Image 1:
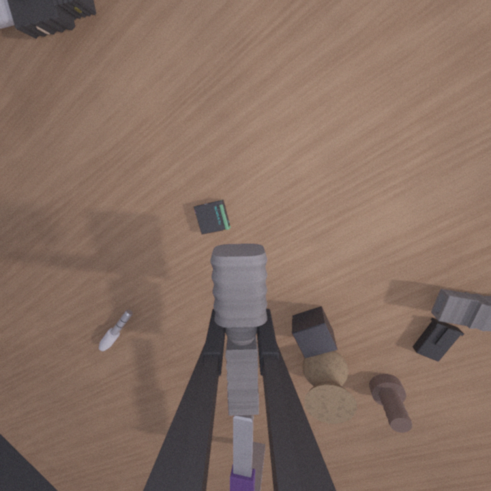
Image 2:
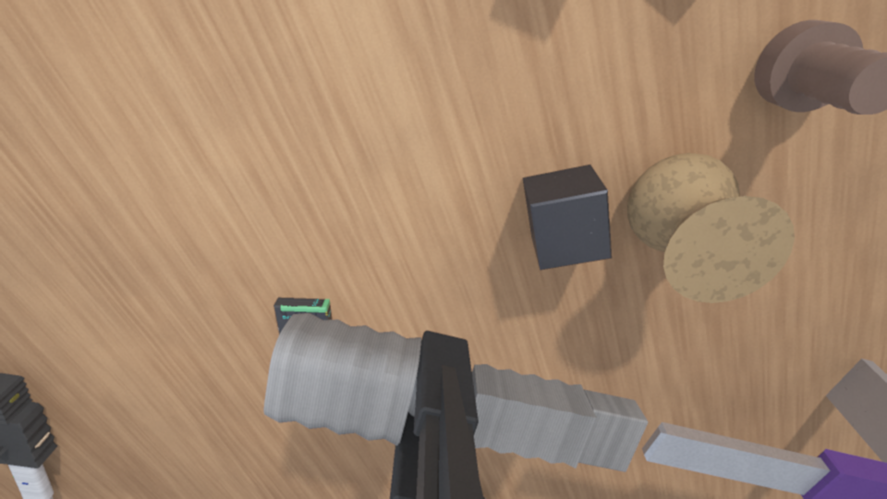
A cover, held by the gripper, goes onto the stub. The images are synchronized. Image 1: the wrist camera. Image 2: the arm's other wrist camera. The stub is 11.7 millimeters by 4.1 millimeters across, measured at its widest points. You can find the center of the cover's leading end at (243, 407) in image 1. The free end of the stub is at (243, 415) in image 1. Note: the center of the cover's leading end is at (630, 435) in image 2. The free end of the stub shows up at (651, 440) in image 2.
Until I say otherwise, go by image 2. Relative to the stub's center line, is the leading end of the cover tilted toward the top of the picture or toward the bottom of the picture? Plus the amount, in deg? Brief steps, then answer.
Leading end at (630, 435)
50 mm back along its center line: (455, 399)
If it were straight, that would be at (456, 397)
The difference has a component of 2.6 px toward the bottom of the picture
At about 3.9 px/mm, that's 2.6 / 3.9 = 0.7 mm
Its tail end leans asin(0.7 / 50) = 1° that way, so its leading end points toward the top of the picture
Answer: up, 1 deg

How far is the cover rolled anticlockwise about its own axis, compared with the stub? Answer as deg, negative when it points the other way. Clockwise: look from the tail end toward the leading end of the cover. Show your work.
Across its leading end, its midline runs from (619, 460) to (641, 410)
Matched to the stub, that would run from (617, 455) to (644, 414)
So it's rolled about 12° anticlockwise
Answer: 12

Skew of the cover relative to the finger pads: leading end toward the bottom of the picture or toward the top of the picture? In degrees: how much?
up, 2 deg

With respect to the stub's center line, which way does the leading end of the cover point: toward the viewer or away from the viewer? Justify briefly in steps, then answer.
Leading end at (630, 435)
50 mm back along its center line: (455, 399)
If it were straight, that would be at (456, 397)
The difference has a component of 1.4 px away from the viewer
At about 0.73 px/mm, that's 1.4 / 0.73 = 1.9 mm
Its tail end leans asin(1.9 / 50) = 2° that way, so its leading end points toward the viewer
Answer: toward

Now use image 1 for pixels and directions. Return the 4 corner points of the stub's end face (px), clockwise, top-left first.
(235, 412), (251, 415), (251, 418), (235, 415)

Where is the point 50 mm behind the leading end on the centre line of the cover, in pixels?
(241, 335)

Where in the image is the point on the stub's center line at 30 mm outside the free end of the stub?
(243, 376)

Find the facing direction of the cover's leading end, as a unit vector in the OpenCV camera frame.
[0.02, 0.96, 0.30]

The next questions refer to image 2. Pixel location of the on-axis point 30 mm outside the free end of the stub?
(549, 418)

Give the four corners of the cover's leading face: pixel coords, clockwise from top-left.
(635, 399), (649, 421), (626, 473), (614, 448)

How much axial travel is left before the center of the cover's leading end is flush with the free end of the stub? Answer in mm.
6.1 mm

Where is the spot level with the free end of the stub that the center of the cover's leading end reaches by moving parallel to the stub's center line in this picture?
(650, 440)

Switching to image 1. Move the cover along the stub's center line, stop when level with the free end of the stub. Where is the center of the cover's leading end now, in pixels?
(243, 415)
